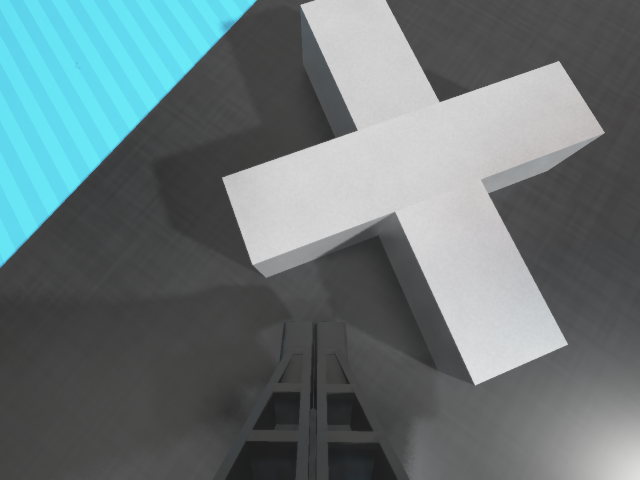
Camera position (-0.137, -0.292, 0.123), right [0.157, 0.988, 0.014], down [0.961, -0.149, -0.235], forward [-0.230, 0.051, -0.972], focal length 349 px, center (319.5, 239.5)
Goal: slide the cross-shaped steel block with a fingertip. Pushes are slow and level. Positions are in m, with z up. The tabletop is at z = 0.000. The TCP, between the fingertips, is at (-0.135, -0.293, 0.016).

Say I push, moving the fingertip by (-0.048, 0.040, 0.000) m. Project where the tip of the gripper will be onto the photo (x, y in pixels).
(410, 165)

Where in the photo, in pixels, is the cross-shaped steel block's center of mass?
(406, 173)

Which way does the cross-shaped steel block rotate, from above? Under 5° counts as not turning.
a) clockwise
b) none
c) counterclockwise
b

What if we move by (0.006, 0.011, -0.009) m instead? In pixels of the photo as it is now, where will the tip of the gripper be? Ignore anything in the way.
(352, 345)

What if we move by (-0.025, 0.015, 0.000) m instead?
(349, 244)
